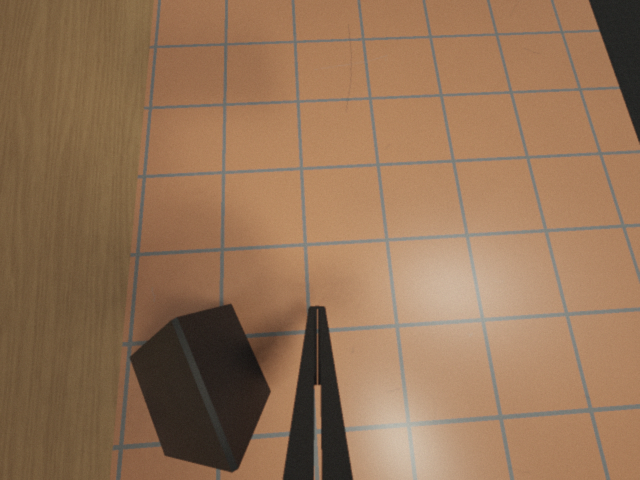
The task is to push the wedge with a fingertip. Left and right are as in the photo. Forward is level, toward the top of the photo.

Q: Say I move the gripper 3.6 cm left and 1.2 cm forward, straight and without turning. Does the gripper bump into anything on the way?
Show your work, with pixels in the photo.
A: Path of the gripper's tip: [317, 310] to [242, 285]
Height above the table: 1.1 cm to 1.1 cm
After 2.5 cm, a finger hits the wedge at [215, 415].
Answer: Yes.

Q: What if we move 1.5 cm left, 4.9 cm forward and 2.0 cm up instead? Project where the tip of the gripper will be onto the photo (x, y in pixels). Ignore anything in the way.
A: [282, 197]
